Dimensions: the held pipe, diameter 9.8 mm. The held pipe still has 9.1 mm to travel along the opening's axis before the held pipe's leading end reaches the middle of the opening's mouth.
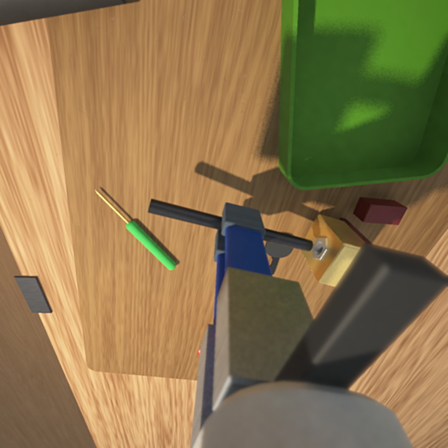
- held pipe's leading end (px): (308, 245)
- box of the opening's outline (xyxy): [314, 241, 323, 254]
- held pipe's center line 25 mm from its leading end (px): (283, 239)
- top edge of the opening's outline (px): (320, 241)
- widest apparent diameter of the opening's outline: 14 px
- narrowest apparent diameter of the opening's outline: 8 px
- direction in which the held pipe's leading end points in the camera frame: [0.93, 0.24, 0.30]
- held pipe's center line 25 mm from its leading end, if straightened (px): (281, 238)
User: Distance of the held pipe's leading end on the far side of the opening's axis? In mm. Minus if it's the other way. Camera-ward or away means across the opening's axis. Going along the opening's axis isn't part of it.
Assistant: 0.0
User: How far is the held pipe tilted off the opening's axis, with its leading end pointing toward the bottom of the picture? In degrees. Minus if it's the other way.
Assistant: -0.7
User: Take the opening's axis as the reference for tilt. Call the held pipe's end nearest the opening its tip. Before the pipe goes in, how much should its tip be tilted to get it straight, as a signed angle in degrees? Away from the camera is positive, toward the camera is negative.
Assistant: -7.8°
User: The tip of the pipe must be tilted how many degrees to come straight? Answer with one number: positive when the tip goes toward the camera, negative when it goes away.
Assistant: +7.8°
